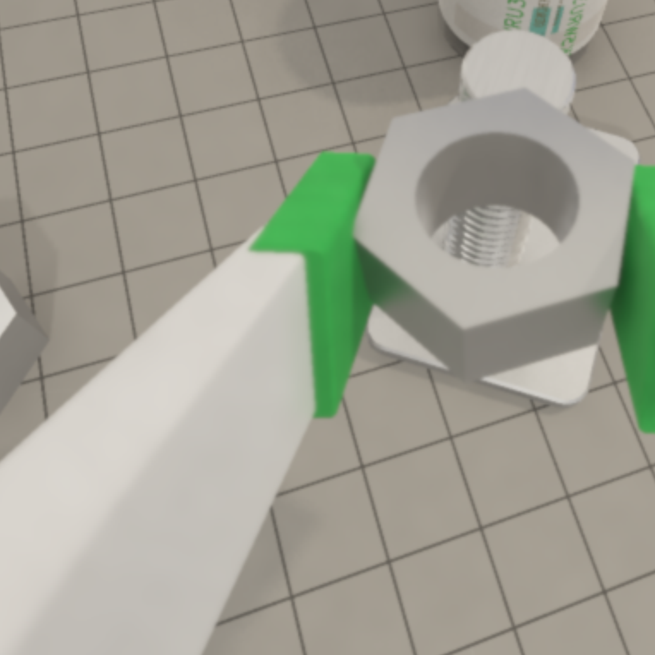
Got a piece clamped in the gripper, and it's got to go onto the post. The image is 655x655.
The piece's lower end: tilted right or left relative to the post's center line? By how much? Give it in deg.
6 degrees right
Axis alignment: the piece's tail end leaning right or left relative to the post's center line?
left
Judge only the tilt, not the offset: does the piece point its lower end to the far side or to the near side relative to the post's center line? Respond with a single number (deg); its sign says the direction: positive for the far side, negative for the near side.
-4
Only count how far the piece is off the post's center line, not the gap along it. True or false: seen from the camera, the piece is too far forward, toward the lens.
True
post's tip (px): (519, 72)
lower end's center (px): (494, 264)
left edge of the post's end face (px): (466, 60)
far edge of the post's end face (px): (528, 32)
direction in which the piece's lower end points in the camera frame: [-0.01, 0.51, 0.86]
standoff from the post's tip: 2.8 mm
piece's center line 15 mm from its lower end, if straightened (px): (504, 223)
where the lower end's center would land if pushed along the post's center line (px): (492, 271)
